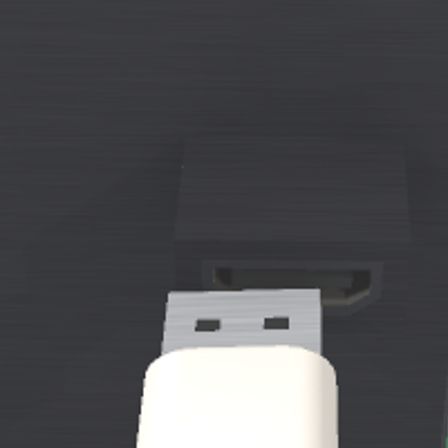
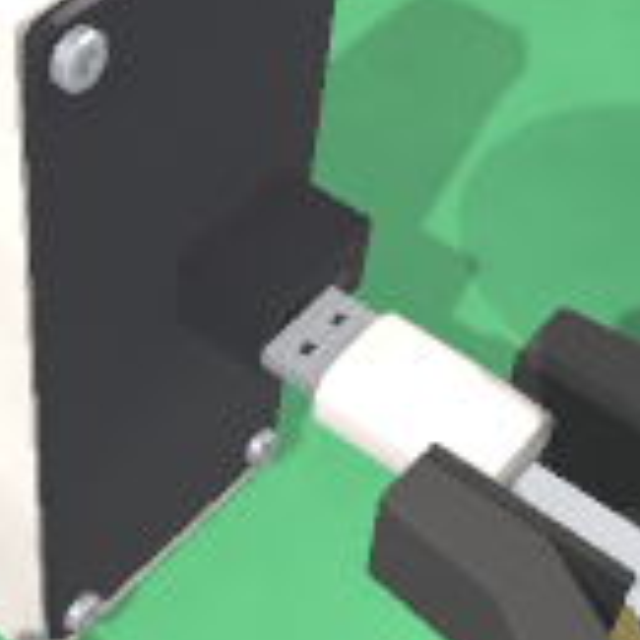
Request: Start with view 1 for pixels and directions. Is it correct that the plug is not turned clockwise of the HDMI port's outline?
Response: Yes
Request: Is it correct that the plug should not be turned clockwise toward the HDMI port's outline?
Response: No
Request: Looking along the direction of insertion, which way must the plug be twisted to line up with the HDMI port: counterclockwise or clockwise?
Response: clockwise
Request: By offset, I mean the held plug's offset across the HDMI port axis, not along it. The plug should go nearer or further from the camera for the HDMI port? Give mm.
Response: Nearer, 2 mm.
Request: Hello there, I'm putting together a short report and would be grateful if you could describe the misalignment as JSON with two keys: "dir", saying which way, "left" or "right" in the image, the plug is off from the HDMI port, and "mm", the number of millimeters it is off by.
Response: {"dir": "left", "mm": 4}
